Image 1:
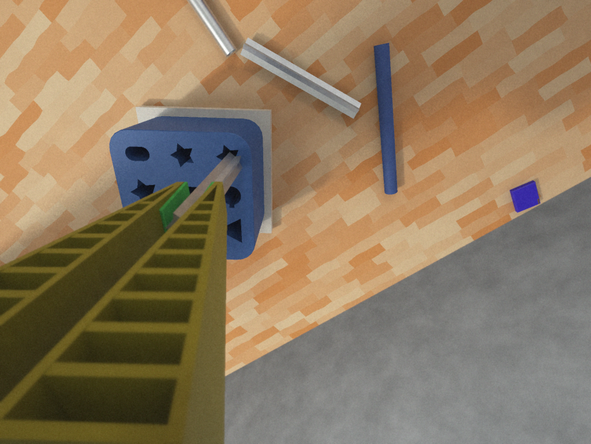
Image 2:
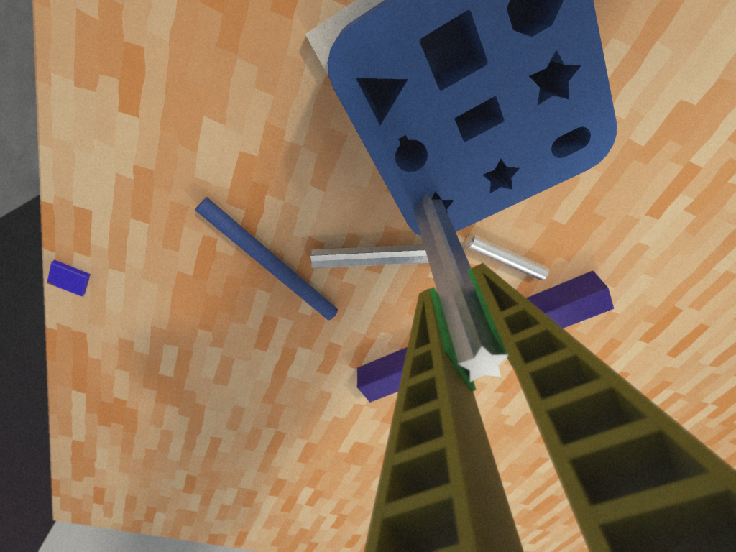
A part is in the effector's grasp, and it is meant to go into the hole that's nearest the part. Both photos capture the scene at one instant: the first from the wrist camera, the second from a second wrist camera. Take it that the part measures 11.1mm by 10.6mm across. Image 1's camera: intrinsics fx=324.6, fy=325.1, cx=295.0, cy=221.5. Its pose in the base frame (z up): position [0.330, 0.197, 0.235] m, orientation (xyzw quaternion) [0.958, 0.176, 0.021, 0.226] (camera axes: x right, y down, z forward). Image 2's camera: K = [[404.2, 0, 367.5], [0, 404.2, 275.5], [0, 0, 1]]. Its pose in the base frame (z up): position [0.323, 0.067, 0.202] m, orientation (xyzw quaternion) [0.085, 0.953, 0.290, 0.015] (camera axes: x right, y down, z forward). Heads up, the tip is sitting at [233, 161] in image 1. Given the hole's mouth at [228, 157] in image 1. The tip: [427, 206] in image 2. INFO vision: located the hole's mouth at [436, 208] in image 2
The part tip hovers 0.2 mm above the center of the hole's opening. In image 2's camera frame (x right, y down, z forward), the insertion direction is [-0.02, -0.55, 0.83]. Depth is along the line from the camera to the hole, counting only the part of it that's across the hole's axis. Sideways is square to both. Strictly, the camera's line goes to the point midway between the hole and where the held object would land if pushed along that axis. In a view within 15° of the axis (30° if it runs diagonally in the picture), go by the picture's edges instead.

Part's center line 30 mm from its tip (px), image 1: [220, 178]
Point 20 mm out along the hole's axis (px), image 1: [219, 167]
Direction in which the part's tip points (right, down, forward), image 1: [0.04, -0.44, 0.90]
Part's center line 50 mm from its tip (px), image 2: [453, 279]
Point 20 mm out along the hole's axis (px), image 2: [446, 232]
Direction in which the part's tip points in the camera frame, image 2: [-0.03, -0.56, 0.83]
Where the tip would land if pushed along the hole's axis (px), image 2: [427, 206]
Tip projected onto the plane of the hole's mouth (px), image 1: [233, 161]

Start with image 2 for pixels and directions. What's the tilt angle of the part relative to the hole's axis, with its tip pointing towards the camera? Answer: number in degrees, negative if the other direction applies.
0.3

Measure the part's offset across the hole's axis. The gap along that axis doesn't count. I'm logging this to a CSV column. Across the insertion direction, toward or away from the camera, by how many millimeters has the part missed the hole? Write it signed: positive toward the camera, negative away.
2.3

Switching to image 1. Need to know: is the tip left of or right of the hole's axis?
Right
